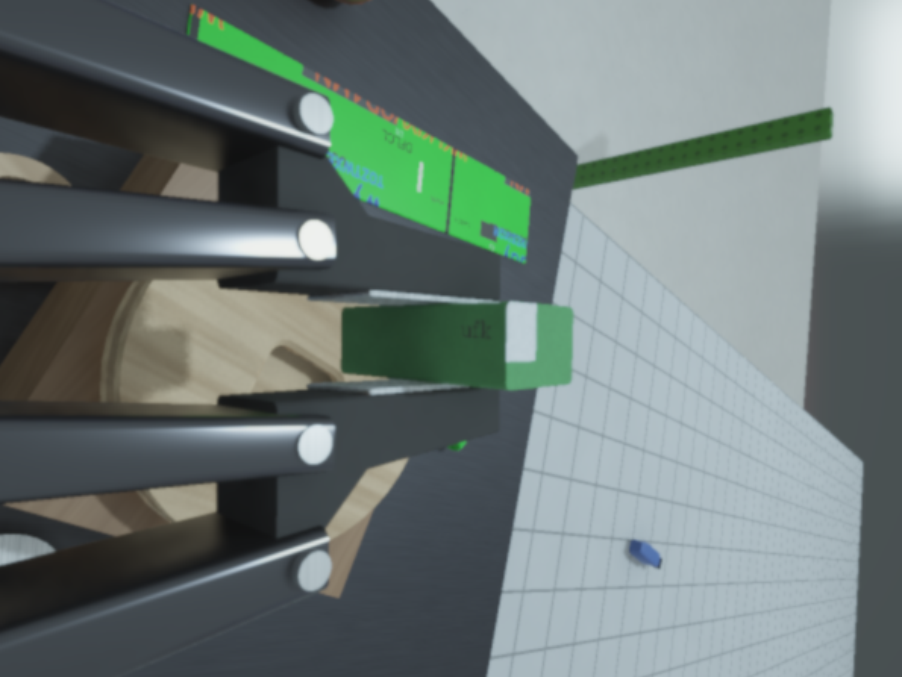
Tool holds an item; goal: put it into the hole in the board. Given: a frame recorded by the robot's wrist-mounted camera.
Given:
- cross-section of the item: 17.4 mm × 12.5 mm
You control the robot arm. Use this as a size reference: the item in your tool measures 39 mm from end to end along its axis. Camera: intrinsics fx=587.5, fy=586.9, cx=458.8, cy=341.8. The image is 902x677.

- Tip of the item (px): (377, 340)
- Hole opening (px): (299, 392)
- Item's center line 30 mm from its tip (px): (497, 344)
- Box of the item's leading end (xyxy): [340, 306, 411, 374]
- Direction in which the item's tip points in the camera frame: [-0.74, -0.02, 0.68]
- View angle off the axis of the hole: 33 deg
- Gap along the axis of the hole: 44.9 mm
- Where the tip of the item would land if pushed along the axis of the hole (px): (259, 340)
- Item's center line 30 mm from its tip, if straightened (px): (499, 340)
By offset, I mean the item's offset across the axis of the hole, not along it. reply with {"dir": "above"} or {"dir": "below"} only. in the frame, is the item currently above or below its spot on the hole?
{"dir": "above"}
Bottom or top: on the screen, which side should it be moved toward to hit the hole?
bottom
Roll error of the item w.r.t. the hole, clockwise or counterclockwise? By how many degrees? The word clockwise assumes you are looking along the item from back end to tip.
Counterclockwise, 29 deg
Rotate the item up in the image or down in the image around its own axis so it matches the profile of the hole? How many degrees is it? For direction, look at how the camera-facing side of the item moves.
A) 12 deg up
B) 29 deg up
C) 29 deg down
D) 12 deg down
B
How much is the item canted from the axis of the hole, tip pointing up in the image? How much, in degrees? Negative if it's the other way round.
1
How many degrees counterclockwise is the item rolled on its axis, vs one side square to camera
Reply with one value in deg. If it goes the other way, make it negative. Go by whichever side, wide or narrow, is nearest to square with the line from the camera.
1
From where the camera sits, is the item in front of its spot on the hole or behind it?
in front
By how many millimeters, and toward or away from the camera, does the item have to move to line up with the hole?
12.5 mm away from the camera.
